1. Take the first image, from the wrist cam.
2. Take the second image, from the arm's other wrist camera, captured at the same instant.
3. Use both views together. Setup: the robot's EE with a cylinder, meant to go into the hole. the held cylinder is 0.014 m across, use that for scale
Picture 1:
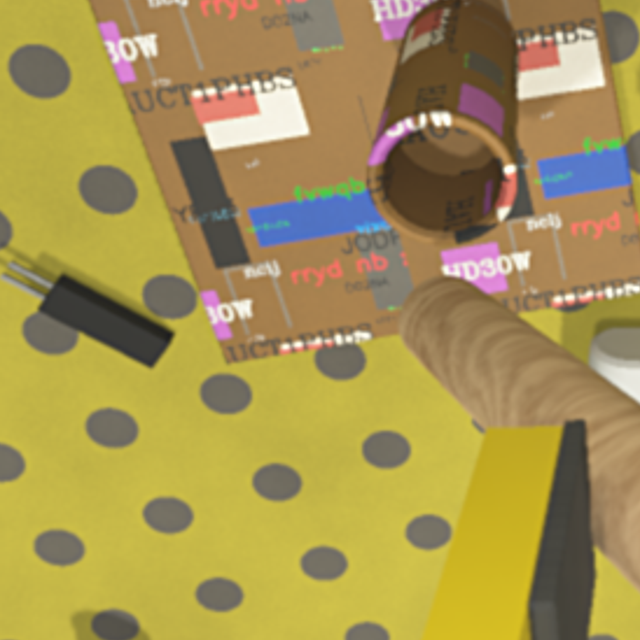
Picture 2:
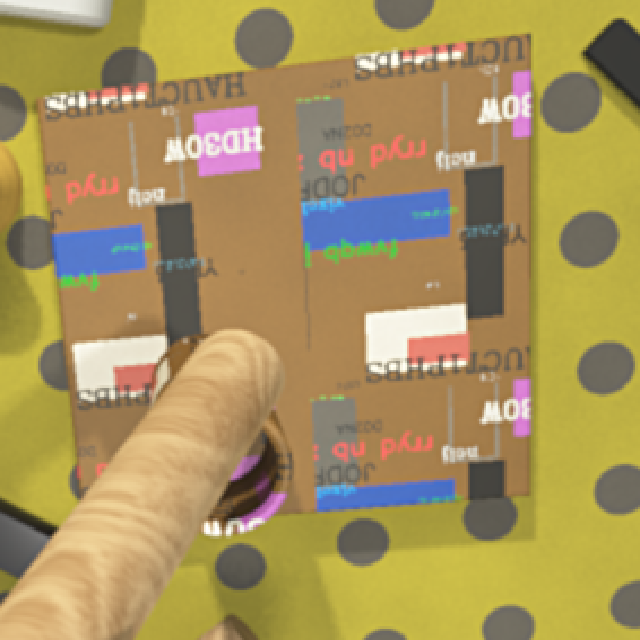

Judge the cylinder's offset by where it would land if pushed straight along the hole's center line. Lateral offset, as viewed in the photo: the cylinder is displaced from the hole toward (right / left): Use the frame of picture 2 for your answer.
Right
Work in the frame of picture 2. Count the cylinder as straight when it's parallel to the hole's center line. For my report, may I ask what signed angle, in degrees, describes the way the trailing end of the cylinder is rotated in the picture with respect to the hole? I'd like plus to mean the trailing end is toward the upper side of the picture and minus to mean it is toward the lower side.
-15°
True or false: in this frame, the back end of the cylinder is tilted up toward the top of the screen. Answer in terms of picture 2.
False
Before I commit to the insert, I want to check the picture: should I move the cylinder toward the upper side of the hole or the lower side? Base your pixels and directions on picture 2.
Move it toward the lower side in the picture.
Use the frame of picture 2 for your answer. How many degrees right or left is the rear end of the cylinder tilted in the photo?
20° left.
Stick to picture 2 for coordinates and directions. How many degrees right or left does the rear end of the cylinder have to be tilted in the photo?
20° right.
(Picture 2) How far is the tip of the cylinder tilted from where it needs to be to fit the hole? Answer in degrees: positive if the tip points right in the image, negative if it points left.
+20°
